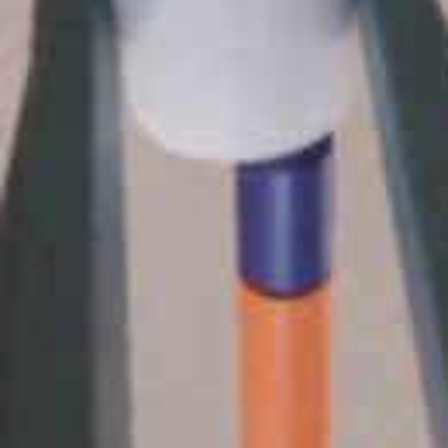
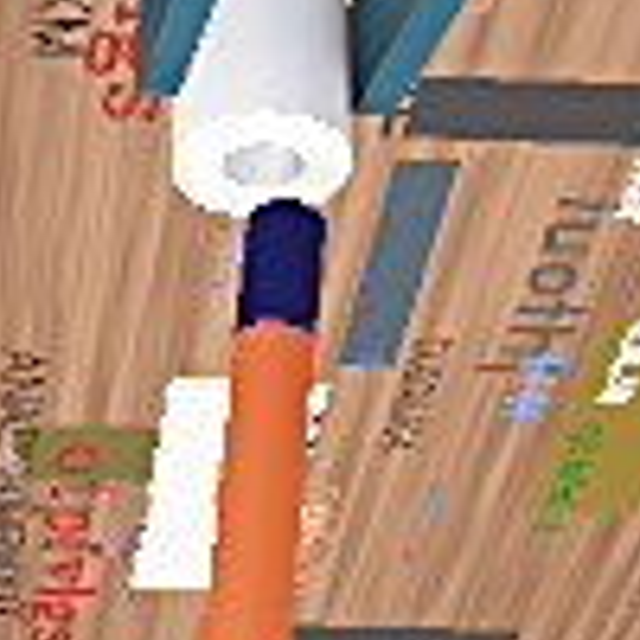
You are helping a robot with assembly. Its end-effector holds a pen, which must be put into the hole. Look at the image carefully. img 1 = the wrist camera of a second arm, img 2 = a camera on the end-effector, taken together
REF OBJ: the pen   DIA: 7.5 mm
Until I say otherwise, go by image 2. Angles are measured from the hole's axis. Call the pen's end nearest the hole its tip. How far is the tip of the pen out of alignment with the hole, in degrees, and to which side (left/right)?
5 degrees, right

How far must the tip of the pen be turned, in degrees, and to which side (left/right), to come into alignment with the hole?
5 degrees, left

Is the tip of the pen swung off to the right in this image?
Yes.

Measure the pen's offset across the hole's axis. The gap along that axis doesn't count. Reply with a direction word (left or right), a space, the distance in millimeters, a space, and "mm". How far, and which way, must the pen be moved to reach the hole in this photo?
left 2.3 mm

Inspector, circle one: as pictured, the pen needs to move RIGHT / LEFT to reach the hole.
Left

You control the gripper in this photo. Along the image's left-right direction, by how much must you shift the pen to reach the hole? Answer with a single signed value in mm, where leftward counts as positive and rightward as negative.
+2.3 mm

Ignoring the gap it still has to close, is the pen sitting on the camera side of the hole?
No

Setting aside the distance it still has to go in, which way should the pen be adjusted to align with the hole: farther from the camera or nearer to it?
Nearer

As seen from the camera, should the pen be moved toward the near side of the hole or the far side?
near
